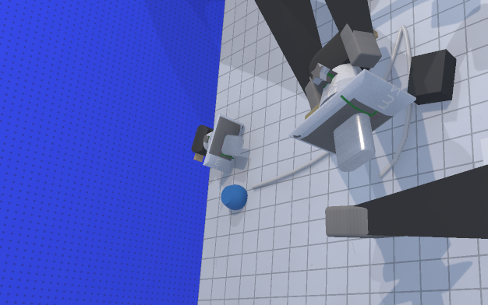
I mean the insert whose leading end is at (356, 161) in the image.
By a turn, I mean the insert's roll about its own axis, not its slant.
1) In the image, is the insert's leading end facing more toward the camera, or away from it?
toward
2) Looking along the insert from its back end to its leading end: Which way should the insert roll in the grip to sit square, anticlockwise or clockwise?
clockwise
